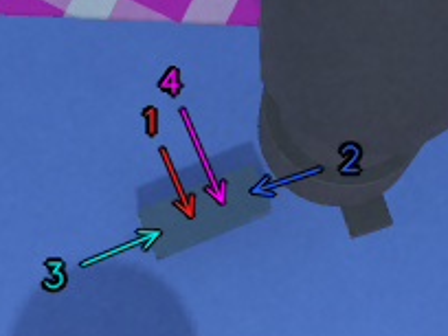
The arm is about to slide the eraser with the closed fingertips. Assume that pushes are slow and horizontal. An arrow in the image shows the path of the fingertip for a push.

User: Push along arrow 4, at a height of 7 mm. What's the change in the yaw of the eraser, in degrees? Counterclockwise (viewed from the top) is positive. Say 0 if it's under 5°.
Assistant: -23
